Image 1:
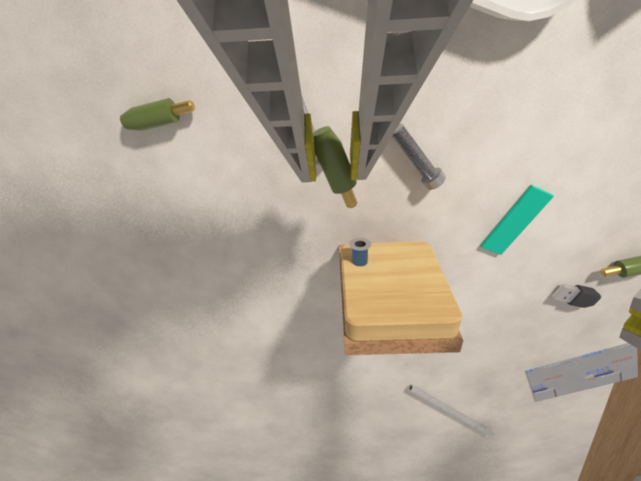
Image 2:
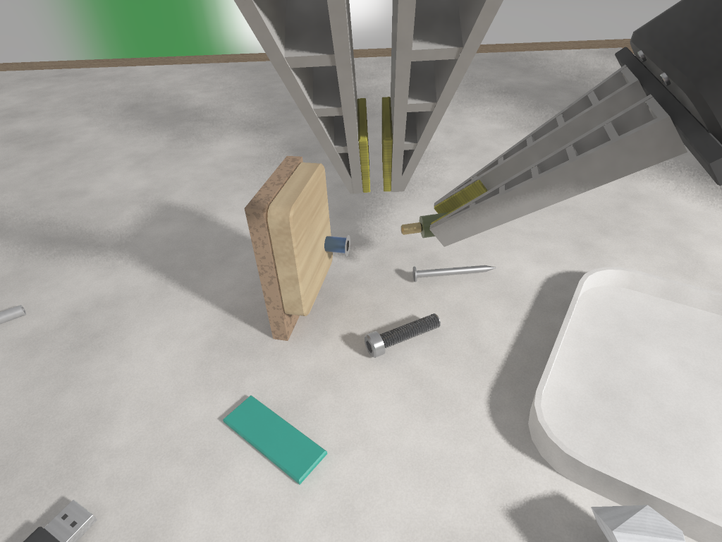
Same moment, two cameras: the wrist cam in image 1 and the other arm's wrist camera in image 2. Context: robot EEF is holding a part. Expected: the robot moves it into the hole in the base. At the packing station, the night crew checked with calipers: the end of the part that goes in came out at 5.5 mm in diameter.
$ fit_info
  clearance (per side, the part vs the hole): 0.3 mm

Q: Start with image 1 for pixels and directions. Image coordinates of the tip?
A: (352, 205)
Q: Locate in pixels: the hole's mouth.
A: (360, 243)
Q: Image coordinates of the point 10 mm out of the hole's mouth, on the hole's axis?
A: (360, 228)
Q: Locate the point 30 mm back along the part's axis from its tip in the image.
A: (328, 147)
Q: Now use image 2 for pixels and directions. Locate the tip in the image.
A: (401, 229)
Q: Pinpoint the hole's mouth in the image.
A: (347, 245)
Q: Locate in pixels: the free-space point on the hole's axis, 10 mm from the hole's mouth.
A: (365, 247)
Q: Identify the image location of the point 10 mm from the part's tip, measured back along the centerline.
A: (419, 227)
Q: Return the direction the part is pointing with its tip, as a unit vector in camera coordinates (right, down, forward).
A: [-0.99, 0.14, -0.05]
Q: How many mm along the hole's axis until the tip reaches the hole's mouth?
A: 28.7 mm
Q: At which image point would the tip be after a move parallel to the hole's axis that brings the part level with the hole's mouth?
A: (348, 225)
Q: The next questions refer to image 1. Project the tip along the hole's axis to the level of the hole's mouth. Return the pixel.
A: (352, 255)
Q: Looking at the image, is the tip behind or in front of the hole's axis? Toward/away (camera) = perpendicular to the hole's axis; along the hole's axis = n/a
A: In front
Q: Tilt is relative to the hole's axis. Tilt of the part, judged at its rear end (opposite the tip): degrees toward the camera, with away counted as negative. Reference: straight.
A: 4°
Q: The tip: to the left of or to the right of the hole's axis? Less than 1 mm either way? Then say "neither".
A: Left
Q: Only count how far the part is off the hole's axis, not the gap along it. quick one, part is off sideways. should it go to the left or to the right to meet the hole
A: to the right
